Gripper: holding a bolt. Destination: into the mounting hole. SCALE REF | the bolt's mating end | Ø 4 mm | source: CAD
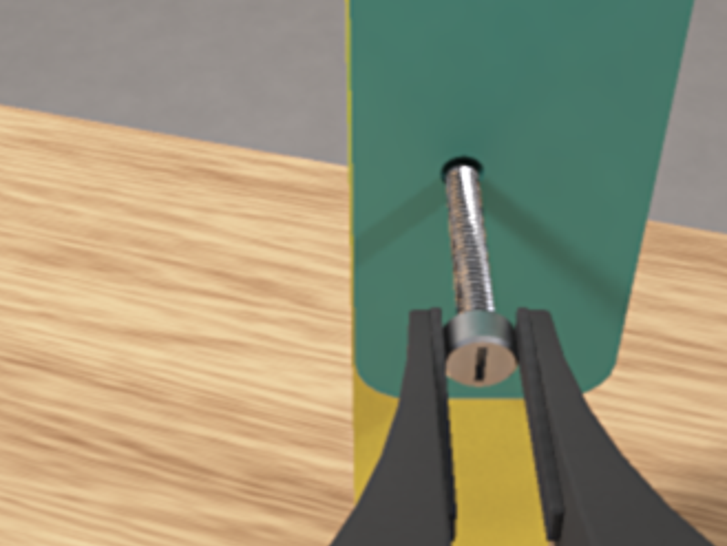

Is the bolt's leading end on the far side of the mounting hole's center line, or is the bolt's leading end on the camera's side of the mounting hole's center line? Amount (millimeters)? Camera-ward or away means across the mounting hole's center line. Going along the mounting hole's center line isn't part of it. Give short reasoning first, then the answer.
Tip at (462, 177), mounting hole at (462, 173)
Gap along the axis ≈ 0.2 mm
Pushed straight in, it lands at (461, 177)
Its miss has a component of 3.7 px away from the camera
Scale that way ≈ 6.32 px/mm
Offset = 3.7 / 6.32 = 0.6 mm
Answer: far side, 0.6 mm
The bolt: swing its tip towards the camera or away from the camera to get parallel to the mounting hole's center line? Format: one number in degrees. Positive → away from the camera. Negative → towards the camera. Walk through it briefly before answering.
If it were straight, the bolt would be seen about 41° from end-on
It's seen about 41° from end-on
Its back end leans 41 - 41 = 0°
Answer: 0
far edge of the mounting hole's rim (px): (464, 189)
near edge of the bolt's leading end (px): (460, 165)
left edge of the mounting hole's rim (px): (440, 175)
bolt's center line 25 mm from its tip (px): (478, 341)
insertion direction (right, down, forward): [0.00, -0.61, 0.79]
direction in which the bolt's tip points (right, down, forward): [0.00, -0.61, 0.79]
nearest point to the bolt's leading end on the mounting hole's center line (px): (462, 174)
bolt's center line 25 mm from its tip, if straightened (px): (478, 341)
